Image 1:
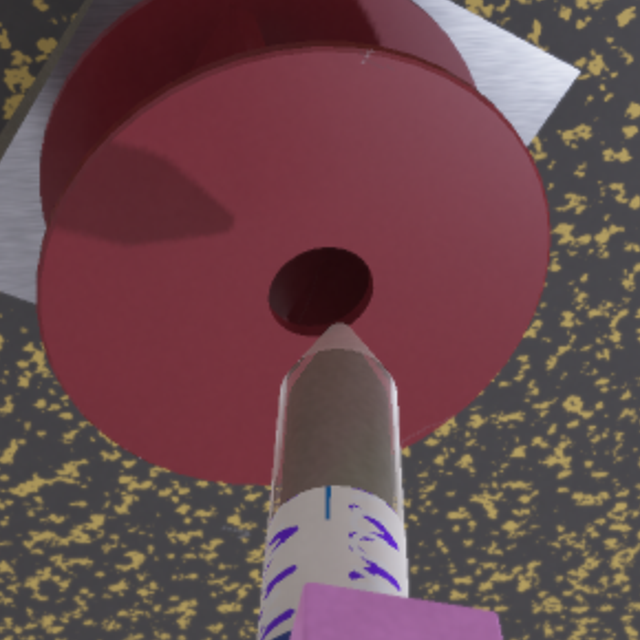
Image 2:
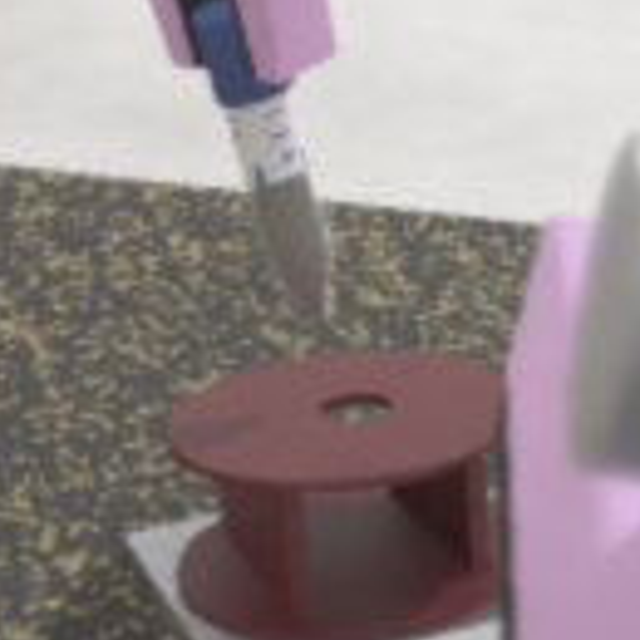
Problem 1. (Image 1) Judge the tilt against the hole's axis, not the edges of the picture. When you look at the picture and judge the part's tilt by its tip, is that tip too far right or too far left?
The tip is too far right.
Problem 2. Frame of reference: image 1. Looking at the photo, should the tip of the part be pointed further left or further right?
It should be pointed further left.
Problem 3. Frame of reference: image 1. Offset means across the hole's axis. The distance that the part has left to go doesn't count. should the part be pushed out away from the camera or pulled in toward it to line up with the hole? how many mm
pushed out away from the camera, 5.4 mm
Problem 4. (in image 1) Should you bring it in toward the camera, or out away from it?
Out away from it
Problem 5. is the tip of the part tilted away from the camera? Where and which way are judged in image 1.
yes
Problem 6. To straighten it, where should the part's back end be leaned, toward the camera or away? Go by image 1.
It should be leaned away from the camera.
